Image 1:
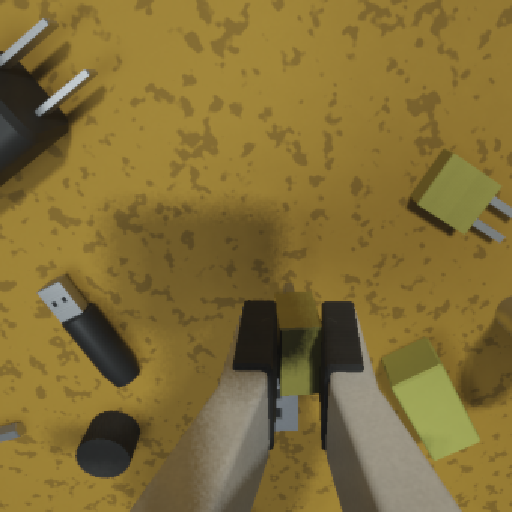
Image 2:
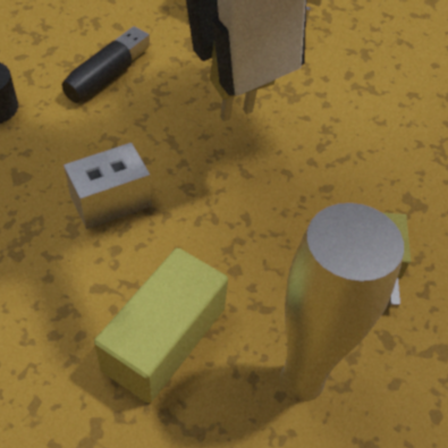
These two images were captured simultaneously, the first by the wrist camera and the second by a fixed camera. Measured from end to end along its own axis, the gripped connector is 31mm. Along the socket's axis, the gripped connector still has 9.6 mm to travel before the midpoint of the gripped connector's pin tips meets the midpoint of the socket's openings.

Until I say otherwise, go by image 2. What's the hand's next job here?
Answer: Swing the gripped connector's back end 2.5° left and 2.6° farther from the camera, pivoting on its tip. Shift the gripped connector 41 mm left and 14 mm closer to the camera. Then slide it straight in.
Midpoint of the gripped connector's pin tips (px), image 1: (288, 300)
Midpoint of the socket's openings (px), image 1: (275, 404)
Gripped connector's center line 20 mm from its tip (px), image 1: (295, 336)
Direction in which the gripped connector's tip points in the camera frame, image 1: [-0.11, -0.40, 0.91]
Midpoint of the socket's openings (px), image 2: (106, 169)
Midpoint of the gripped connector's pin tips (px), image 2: (236, 114)
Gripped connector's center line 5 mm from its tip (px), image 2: (238, 102)
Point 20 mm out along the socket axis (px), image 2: (100, 122)
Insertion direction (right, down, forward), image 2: [-0.01, 0.55, 0.83]
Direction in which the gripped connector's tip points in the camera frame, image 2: [-0.05, 0.51, 0.86]
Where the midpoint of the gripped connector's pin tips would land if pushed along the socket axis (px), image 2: (234, 136)
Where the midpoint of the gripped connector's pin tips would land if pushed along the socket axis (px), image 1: (287, 285)
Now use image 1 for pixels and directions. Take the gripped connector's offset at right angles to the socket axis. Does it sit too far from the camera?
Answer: No.
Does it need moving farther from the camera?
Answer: Yes.
